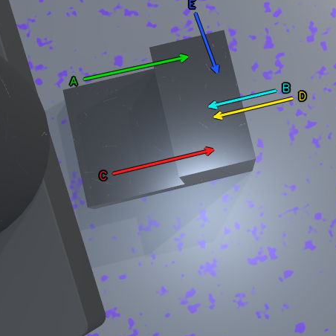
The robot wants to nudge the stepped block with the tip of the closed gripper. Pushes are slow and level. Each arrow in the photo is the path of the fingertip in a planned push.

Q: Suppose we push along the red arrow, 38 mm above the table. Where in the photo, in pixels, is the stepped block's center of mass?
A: (179, 121)

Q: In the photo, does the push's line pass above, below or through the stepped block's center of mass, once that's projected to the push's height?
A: Below it

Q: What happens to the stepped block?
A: It slides, and turns counterclockwise by about 25° (seen from above).
